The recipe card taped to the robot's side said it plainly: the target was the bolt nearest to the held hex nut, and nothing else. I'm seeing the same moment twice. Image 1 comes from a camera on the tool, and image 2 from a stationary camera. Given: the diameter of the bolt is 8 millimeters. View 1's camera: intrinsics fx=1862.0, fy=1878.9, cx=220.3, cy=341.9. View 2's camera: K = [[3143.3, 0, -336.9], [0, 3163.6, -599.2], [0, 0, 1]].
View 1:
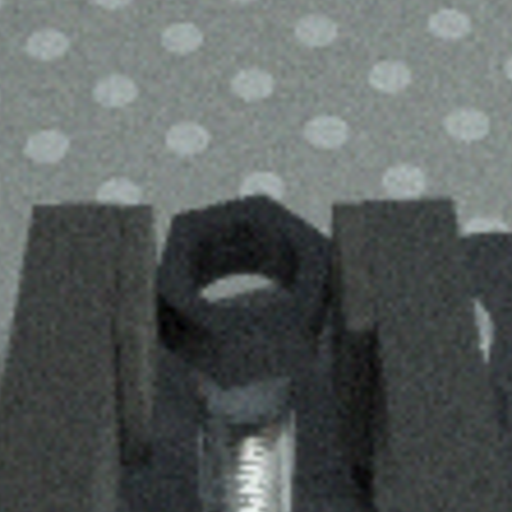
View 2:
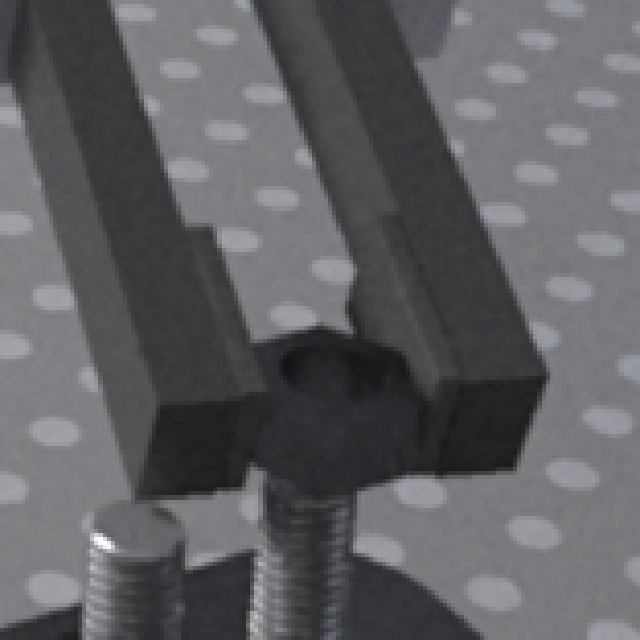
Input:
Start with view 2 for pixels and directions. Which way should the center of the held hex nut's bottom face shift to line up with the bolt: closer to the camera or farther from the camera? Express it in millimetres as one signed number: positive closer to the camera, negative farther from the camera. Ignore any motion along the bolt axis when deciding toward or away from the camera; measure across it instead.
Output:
-2.7
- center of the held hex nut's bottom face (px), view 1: [244, 317]
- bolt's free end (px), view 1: [245, 379]
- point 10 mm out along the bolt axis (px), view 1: [244, 303]
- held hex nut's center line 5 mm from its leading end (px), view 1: [243, 278]
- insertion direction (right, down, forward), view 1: [0.02, 0.59, 0.81]
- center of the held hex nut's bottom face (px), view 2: [327, 447]
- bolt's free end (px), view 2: [311, 473]
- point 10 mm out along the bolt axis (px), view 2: [319, 365]
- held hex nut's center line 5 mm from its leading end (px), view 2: [331, 392]
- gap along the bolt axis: 4.3 mm
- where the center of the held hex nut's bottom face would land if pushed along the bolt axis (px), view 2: [323, 494]
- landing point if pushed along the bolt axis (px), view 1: [244, 349]
